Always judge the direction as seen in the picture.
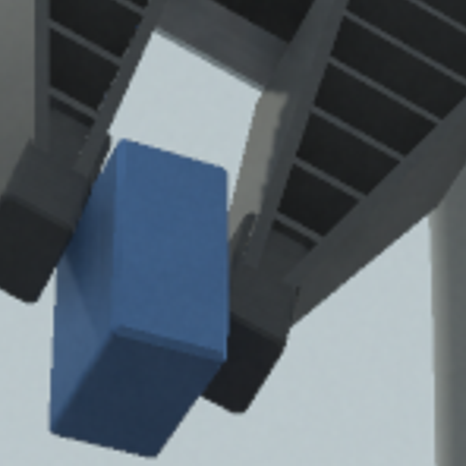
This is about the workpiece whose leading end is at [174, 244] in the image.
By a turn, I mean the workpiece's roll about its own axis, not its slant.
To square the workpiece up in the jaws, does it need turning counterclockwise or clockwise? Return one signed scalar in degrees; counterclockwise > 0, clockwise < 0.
-17
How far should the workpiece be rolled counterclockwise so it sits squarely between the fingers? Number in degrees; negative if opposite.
-17
